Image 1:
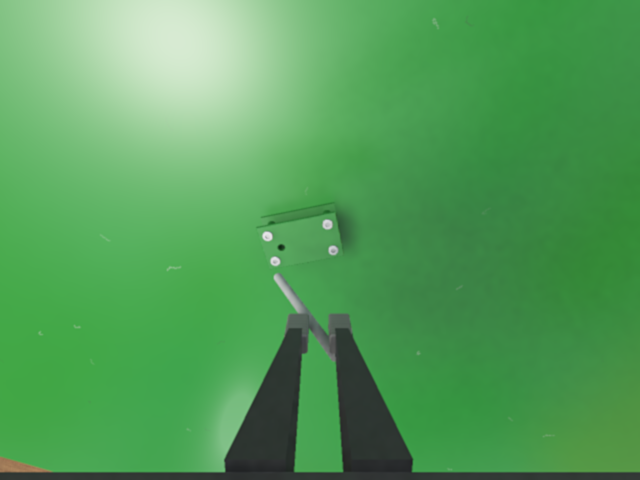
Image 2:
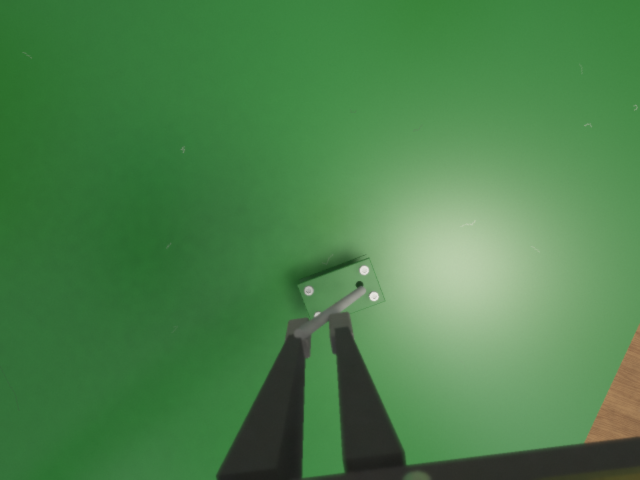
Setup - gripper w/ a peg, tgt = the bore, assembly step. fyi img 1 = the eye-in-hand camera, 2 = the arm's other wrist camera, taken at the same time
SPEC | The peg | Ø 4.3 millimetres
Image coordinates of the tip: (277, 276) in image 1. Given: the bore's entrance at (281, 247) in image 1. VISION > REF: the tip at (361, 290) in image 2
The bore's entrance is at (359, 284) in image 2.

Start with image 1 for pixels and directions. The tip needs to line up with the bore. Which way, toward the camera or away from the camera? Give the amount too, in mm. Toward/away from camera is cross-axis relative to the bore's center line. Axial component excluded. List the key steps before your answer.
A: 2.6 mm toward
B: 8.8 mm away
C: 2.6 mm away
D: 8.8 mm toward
Image 1: tip at (277, 276), bore at (281, 247)
Image 2: tip at (361, 290), bore at (359, 284)
Let g be the gap along the axis, d the offset away from image 1's camera, and s the offset to the right in image 1
s ≈ 1.6 mm
In image 1 it looks 14.7 mm out along the axis: 0.46 g + 0.89 d - 0.01 s = 14.7
In image 2 it looks 2.9 mm out along the axis: 0.22 g - 0.85 d - 0.48 s = 2.9
Solving: g = 26.9 mm, d = 2.6 mm
Answer: A

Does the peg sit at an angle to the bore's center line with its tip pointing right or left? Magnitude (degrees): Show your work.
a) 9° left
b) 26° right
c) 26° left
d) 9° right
Tip at (277, 276)
50 mm back along its center line: (324, 339)
If it were straight, that would be at (262, 349)
The difference has a component of 59.1 px right
At about 2.7 px/mm, that's 59.1 / 2.7 = 21.9 mm
Its back end leans asin(21.9 / 50) = 26° that way, so its tip points left
Answer: c
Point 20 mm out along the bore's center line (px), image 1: (277, 264)
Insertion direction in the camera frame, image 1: [0.00, -0.42, 0.91]
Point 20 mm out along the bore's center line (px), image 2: (363, 292)
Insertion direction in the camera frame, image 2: [0.03, -0.07, 1.00]
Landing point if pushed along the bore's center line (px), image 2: (357, 280)
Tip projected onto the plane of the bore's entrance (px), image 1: (283, 252)

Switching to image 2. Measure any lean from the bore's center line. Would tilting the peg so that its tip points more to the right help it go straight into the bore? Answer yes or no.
no

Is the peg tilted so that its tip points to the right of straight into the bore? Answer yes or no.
yes

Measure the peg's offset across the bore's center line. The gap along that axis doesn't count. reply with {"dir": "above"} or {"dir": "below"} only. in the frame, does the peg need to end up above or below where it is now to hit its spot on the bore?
{"dir": "below"}

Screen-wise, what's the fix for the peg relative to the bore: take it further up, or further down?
Take it further down on the screen.

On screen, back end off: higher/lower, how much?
Lower, 4°

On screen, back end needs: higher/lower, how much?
Higher, 4°
